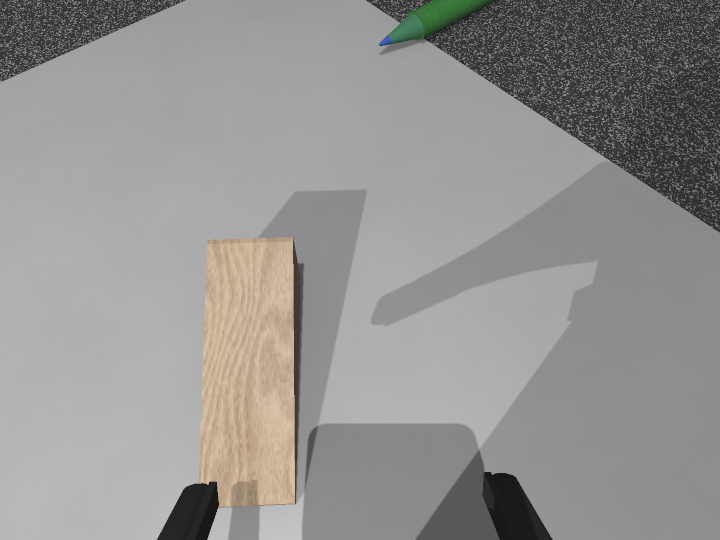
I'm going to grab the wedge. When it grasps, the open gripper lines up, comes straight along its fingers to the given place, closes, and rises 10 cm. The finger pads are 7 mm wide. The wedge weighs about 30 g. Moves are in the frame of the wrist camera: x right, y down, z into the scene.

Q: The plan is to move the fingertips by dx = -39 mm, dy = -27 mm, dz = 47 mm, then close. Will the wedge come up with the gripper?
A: No
